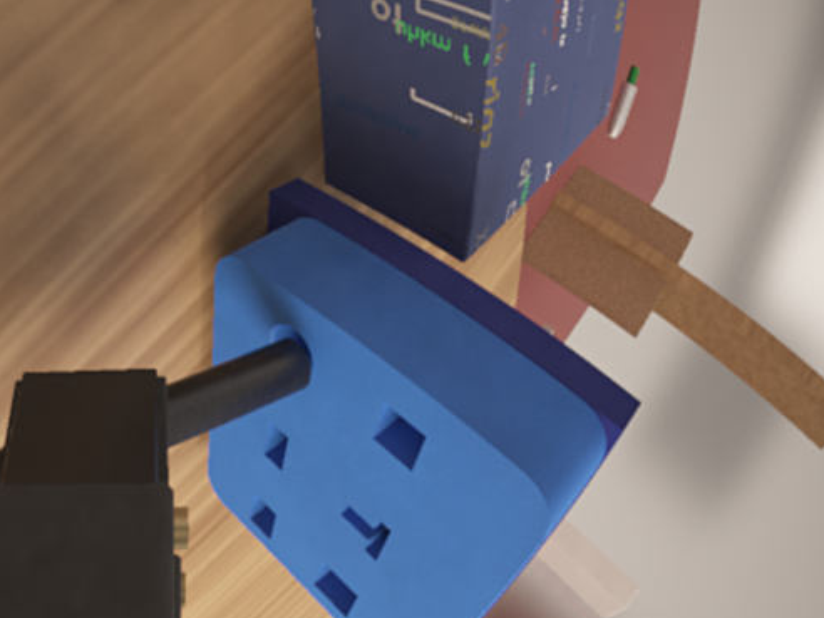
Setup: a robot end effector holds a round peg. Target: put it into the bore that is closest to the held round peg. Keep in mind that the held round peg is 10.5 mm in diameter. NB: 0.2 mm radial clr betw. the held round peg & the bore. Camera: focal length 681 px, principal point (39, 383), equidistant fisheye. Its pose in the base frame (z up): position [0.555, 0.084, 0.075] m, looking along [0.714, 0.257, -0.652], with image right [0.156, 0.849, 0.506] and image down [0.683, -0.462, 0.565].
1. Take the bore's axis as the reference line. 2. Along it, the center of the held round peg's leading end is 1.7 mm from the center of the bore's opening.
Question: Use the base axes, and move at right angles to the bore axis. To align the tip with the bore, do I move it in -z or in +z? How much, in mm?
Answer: -z, 4 mm
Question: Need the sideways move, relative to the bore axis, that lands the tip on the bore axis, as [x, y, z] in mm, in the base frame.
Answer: [1.1, 0.0, -3.7]
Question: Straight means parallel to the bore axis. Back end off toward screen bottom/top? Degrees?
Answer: Toward screen top, 8°
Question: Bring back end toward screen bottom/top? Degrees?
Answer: Toward screen bottom, 8°
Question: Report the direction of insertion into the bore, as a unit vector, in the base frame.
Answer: [0.00, 1.00, 0.00]
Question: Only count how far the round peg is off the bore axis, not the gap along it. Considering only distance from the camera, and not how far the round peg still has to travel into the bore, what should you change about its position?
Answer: Move it farther from the camera
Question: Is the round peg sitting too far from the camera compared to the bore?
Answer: No
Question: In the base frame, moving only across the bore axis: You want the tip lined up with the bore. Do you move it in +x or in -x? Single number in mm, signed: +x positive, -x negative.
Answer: 1
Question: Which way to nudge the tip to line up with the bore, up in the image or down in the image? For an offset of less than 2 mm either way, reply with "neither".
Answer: up
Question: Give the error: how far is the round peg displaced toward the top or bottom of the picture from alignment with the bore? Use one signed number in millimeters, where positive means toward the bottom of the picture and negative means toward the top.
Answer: +3 mm
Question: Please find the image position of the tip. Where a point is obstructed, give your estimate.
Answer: (298, 361)
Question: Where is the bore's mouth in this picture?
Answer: (290, 351)
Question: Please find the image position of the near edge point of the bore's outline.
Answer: (304, 342)
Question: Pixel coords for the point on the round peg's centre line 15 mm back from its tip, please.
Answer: (236, 387)
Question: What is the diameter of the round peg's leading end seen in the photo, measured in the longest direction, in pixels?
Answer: 39 px
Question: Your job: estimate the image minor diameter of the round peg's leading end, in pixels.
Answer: 22 px
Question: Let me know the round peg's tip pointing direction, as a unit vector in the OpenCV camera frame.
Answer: [0.91, -0.33, 0.24]
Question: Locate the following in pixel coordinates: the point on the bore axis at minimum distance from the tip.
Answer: (285, 354)
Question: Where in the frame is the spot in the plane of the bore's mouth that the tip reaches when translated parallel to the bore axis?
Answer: (304, 357)
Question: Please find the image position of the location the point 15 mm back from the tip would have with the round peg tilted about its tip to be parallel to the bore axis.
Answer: (242, 398)
